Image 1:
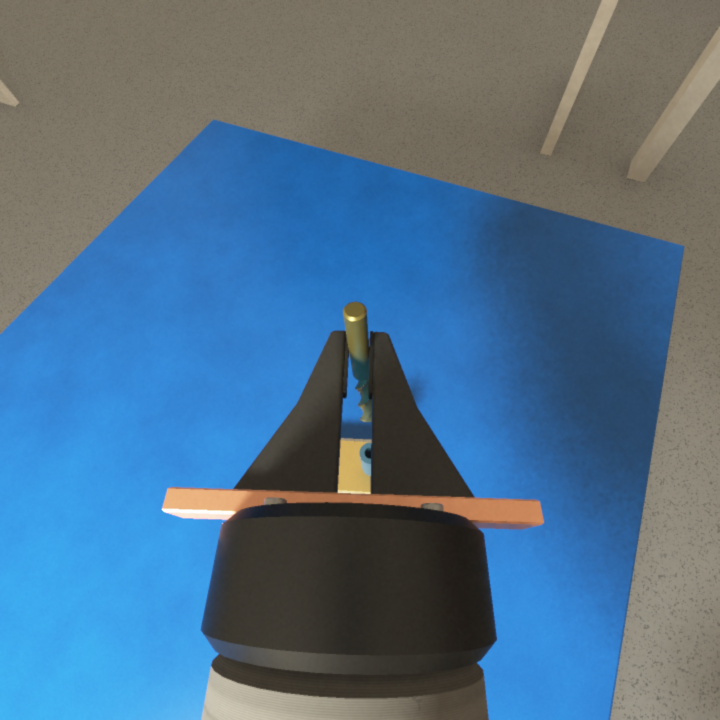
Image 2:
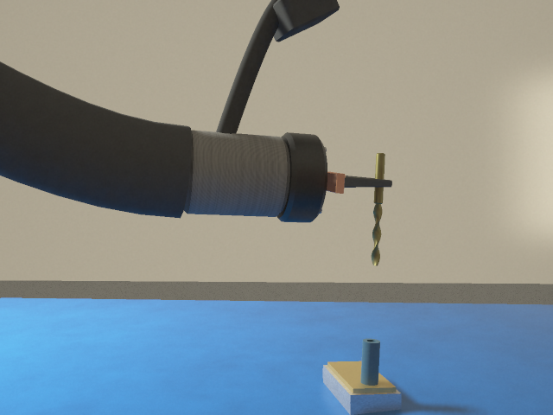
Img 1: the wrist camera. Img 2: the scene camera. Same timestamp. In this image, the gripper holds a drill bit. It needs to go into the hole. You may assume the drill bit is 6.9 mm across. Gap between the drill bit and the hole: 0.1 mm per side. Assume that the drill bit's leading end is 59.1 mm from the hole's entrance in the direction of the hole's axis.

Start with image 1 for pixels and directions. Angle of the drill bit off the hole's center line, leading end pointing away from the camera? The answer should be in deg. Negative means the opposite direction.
0

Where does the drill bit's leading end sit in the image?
[366, 419]

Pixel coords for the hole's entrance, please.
[370, 453]

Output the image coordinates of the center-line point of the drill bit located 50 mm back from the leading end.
[361, 370]

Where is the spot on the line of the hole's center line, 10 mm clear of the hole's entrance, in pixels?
[369, 448]

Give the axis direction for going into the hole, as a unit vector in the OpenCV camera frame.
[0.05, 0.50, 0.87]

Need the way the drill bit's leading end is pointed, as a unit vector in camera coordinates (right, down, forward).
[0.06, 0.50, 0.87]

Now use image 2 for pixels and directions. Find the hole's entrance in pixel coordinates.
[371, 340]

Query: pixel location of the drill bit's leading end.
[375, 265]

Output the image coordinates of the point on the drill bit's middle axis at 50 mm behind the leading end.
[378, 200]

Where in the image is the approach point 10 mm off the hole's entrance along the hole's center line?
[372, 328]

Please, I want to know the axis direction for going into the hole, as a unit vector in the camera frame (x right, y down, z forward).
[-0.05, 1.00, 0.03]

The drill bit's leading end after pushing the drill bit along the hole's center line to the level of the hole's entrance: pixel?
[371, 340]

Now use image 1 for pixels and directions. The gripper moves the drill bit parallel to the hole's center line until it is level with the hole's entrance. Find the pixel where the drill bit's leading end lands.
[370, 453]
